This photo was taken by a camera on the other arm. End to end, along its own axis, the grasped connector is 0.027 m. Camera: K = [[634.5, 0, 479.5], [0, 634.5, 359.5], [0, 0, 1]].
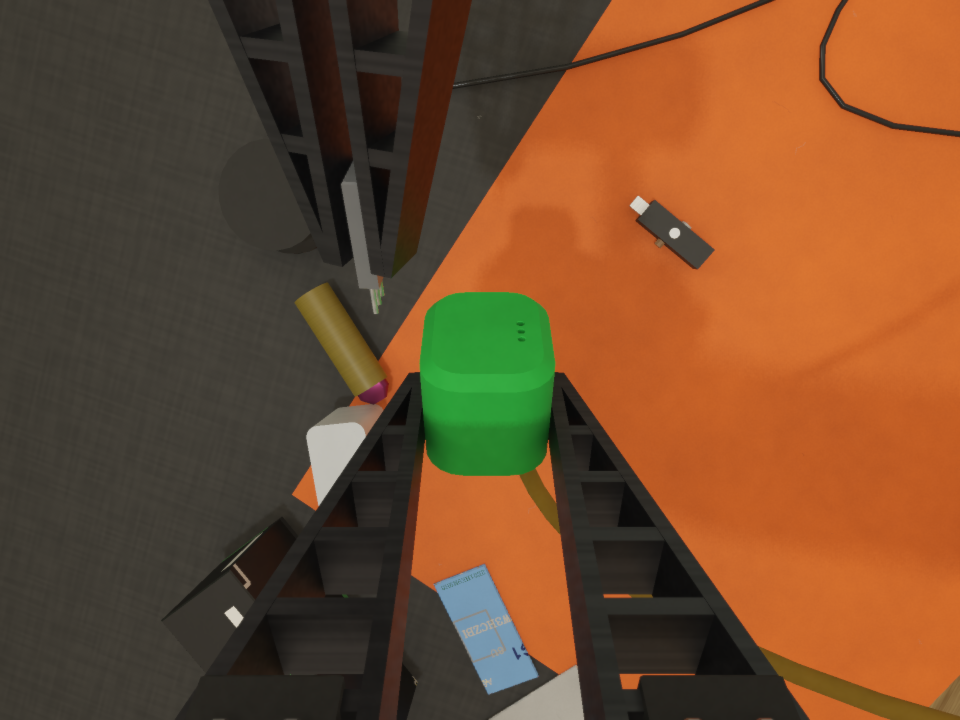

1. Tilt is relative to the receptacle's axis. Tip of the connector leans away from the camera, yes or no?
Yes
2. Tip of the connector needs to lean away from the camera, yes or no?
No
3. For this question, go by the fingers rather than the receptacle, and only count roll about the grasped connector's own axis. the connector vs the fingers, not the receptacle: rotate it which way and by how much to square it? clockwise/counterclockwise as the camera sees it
clockwise, 17°
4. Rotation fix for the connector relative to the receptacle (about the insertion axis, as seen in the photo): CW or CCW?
CCW
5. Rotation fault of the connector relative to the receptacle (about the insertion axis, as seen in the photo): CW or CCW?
CW
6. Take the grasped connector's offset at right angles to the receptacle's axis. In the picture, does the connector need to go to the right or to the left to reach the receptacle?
It needs to go to the right.
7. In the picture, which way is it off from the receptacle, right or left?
left
